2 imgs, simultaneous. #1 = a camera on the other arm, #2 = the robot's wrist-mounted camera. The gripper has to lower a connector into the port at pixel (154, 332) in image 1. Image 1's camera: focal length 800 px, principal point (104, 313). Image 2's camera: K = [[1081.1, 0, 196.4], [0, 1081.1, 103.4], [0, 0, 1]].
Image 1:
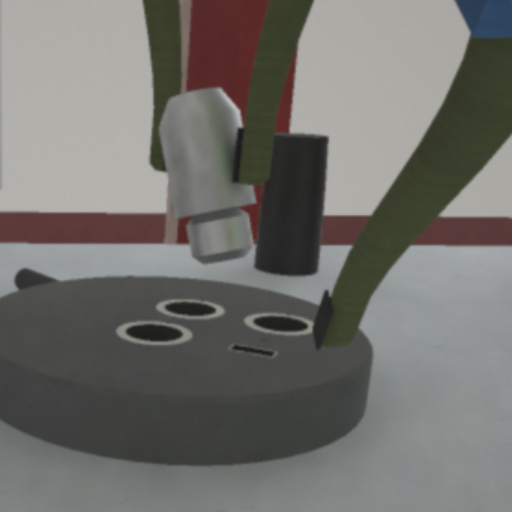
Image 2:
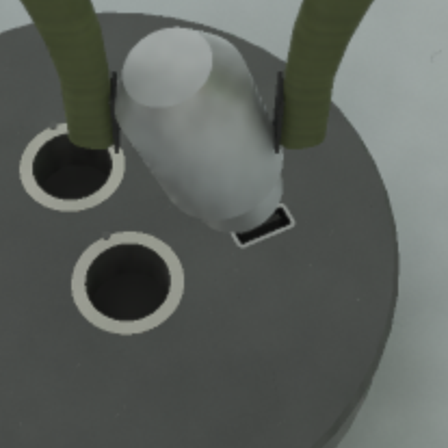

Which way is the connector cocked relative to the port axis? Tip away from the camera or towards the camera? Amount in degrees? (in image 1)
10° towards

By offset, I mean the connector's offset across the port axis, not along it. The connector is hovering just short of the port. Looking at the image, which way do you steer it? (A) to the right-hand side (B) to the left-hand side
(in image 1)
B

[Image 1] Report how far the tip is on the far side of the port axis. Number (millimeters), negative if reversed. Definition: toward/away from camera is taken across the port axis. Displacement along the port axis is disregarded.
-12.7

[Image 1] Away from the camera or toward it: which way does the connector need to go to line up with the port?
away

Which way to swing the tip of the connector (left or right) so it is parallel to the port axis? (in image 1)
left

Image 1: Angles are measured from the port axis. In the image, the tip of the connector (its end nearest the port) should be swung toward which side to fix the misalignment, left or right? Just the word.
left

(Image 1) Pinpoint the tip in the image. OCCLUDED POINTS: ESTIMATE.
(224, 260)

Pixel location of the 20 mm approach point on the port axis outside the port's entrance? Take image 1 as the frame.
(157, 269)

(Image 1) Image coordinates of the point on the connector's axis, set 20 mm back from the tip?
(211, 189)

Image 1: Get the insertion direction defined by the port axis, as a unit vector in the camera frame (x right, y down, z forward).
[-0.04, 0.96, 0.29]

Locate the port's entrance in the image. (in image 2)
(127, 281)

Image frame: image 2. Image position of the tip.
(240, 196)

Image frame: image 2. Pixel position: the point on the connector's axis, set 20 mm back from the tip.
(212, 147)

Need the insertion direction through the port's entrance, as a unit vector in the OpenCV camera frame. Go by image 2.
[-0.01, 0.58, 0.81]

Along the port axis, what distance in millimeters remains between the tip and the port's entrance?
26.9 mm

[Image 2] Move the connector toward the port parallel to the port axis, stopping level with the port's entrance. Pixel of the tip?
(235, 261)

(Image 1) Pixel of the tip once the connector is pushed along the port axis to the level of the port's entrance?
(217, 350)

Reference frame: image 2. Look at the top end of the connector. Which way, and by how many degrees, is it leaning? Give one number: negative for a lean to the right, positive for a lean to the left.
+17°

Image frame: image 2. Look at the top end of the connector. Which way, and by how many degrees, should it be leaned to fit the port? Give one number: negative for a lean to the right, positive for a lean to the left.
-17°
